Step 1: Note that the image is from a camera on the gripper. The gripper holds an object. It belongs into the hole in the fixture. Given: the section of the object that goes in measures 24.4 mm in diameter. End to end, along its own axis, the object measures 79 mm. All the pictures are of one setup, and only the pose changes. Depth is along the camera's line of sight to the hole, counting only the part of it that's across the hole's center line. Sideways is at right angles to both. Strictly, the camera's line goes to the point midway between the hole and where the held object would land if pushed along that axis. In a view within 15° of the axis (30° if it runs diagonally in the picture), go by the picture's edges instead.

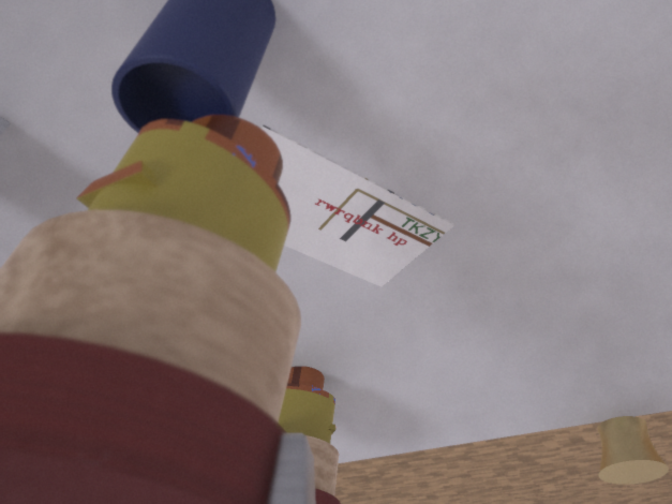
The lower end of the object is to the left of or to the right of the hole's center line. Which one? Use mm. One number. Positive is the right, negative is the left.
15.9
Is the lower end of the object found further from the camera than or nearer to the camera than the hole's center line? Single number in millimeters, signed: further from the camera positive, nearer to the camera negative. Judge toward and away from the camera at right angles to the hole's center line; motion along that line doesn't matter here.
1.8
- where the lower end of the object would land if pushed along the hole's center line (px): (238, 141)
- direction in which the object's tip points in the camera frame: [0.05, -0.69, 0.72]
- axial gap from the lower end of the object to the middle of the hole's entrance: 4.6 mm

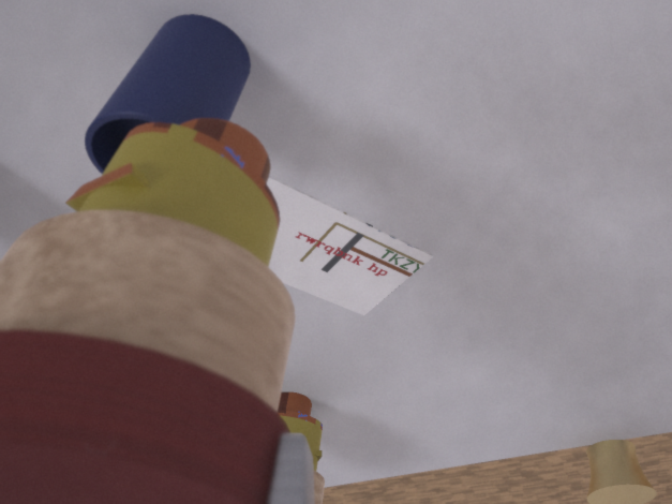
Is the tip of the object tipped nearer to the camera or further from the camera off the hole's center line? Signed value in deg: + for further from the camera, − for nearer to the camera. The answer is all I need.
0
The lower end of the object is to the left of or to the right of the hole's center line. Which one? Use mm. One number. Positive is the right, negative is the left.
14.7
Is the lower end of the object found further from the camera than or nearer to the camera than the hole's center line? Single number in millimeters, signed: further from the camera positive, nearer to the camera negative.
-11.1
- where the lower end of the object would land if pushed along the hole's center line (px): (220, 156)
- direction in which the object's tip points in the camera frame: [0.00, -0.68, 0.73]
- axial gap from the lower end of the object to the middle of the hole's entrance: 0.1 mm

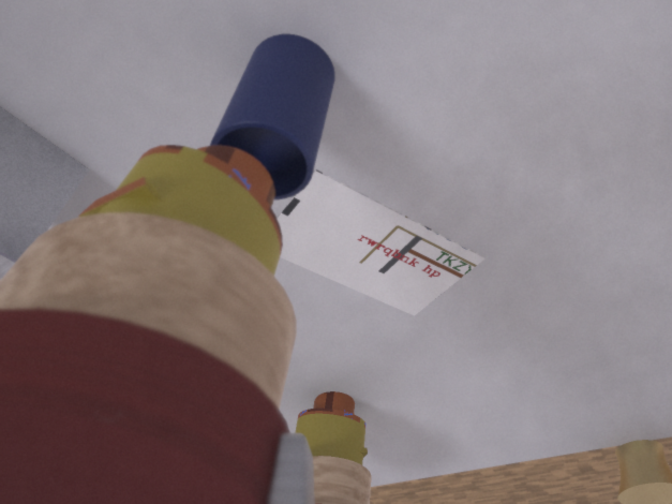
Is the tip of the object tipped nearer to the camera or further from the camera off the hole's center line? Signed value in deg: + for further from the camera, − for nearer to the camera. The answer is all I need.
5
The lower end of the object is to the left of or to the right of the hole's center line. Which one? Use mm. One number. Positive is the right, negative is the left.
-6.3
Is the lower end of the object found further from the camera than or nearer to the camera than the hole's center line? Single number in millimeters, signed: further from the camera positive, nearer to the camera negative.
-0.9
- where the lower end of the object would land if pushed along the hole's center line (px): (239, 153)
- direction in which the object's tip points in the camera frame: [0.00, -0.58, 0.81]
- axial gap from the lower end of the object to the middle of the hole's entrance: 12.3 mm

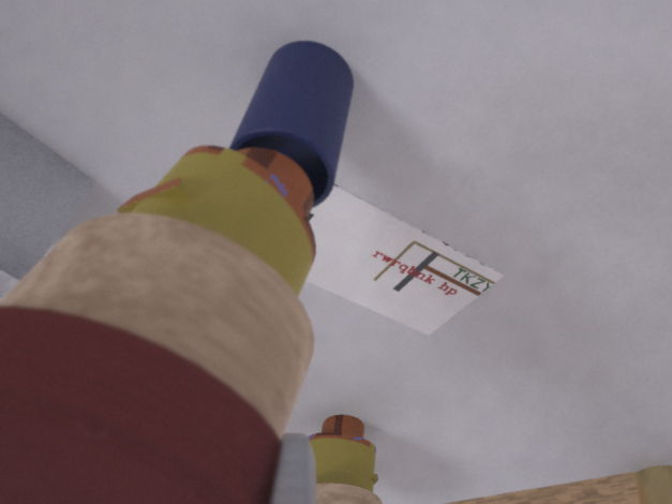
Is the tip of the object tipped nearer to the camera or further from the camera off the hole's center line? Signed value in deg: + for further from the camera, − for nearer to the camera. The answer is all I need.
1
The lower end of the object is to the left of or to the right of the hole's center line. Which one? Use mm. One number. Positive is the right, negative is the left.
-1.9
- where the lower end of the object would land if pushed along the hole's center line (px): (272, 173)
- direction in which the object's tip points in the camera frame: [0.14, -0.57, 0.81]
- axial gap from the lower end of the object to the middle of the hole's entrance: 5.2 mm

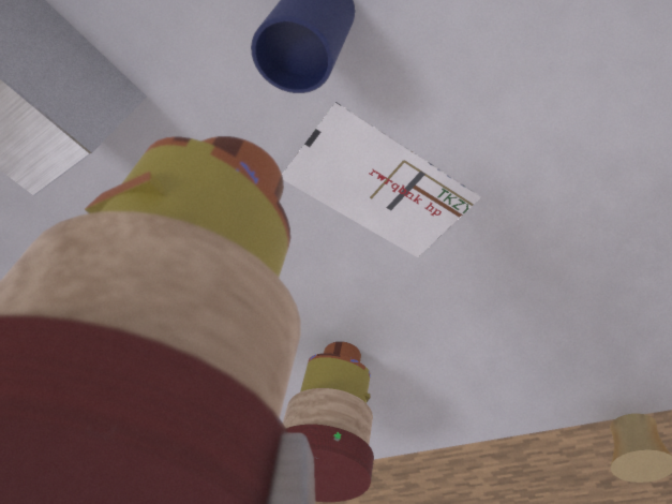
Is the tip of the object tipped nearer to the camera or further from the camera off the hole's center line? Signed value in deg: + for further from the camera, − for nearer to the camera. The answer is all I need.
-1
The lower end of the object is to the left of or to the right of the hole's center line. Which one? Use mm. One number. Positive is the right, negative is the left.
2.9
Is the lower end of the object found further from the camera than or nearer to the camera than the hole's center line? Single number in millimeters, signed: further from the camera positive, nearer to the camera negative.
0.9
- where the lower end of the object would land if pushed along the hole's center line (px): (298, 63)
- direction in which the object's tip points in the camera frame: [0.03, -0.62, 0.79]
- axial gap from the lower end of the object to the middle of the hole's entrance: 65.4 mm

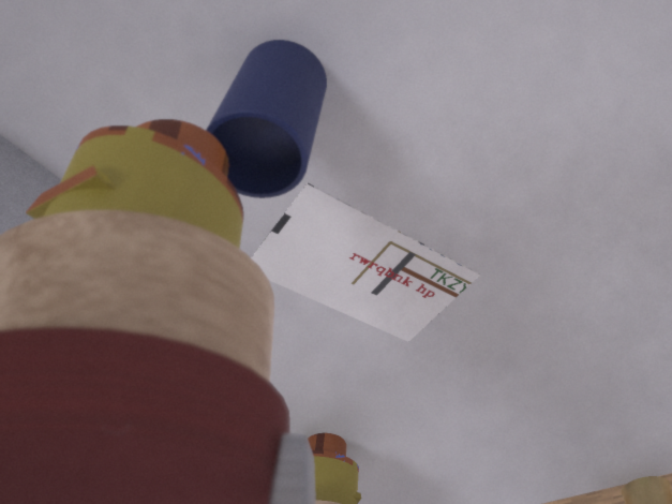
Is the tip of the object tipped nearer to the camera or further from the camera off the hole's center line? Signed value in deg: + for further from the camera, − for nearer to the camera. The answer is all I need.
-3
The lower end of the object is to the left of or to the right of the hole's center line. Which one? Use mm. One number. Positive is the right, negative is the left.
-16.9
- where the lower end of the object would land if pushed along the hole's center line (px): (191, 132)
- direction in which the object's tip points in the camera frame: [-0.14, -0.68, 0.72]
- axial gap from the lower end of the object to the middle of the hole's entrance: 12.0 mm

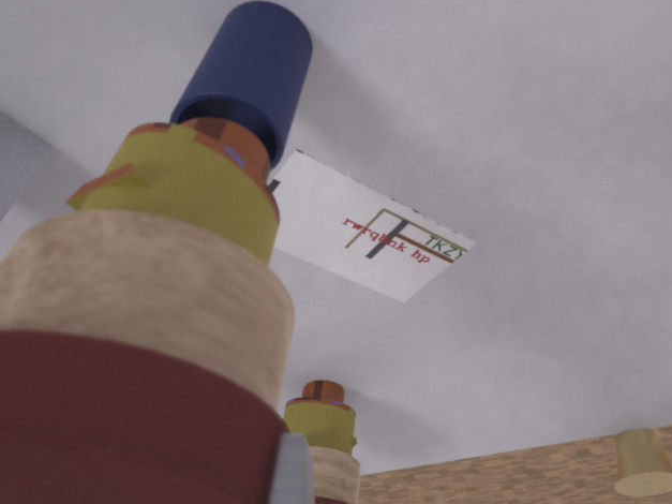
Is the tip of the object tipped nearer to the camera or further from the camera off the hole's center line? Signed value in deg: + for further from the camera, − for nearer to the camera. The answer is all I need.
0
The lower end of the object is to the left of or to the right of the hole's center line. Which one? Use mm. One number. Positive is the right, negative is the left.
0.0
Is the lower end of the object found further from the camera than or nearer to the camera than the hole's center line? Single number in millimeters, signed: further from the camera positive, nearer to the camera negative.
0.0
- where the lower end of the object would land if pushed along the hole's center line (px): (227, 139)
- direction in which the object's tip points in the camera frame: [0.00, -0.68, 0.73]
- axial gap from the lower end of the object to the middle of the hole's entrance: 6.4 mm

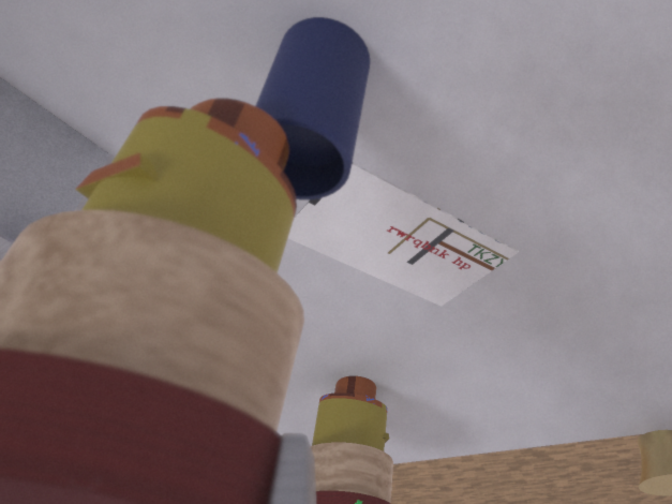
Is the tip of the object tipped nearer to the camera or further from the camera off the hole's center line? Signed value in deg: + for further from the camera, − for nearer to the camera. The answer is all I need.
-4
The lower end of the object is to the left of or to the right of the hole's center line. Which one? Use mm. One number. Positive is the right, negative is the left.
-14.5
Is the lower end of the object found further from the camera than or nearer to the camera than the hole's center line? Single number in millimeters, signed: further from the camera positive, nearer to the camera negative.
-5.9
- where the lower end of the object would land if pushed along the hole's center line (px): (242, 126)
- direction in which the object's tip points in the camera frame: [0.08, -0.74, 0.66]
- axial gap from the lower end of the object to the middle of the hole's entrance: 3.6 mm
